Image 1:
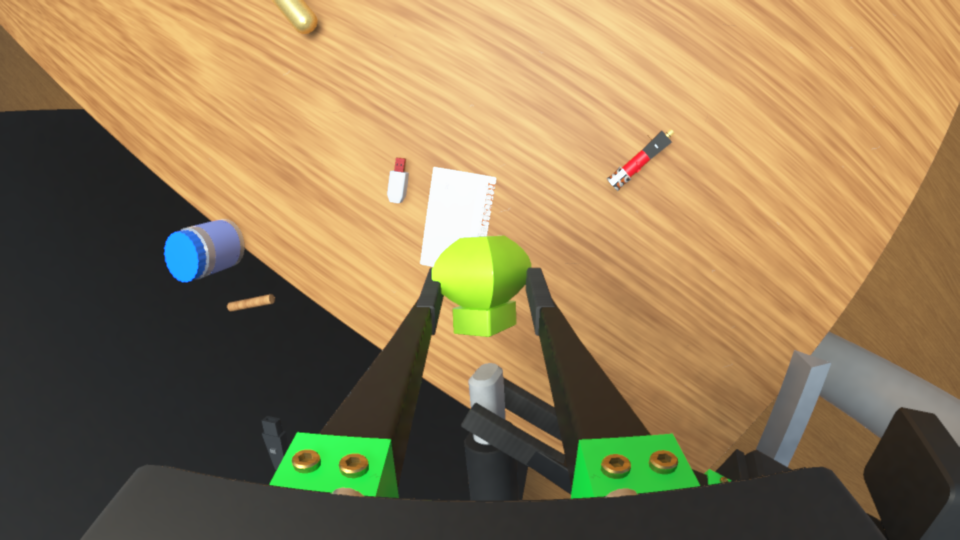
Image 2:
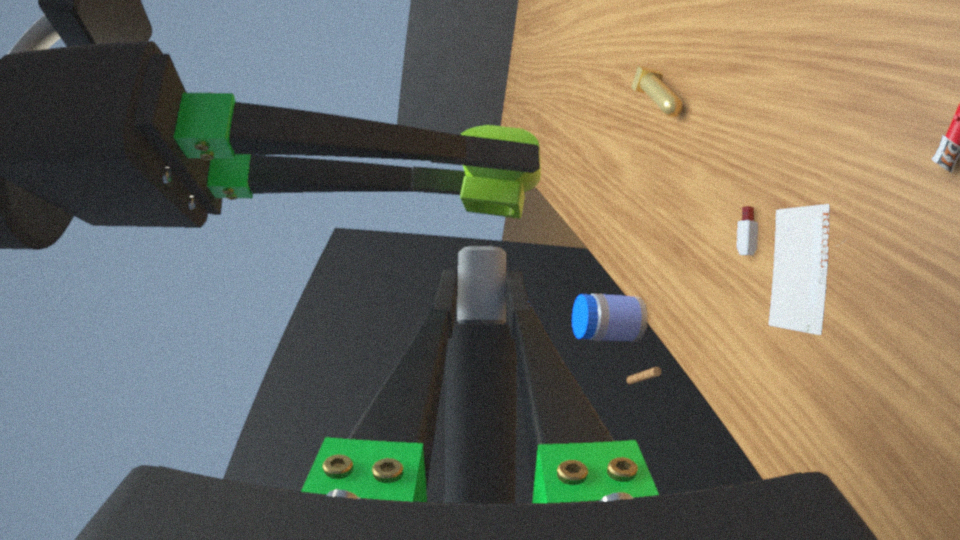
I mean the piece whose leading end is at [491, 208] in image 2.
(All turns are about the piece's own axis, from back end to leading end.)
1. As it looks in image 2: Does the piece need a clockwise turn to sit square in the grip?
yes
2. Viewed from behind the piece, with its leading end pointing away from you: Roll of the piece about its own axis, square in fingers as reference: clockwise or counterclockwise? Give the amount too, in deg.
clockwise, 28 degrees
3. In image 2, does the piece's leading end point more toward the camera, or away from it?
toward
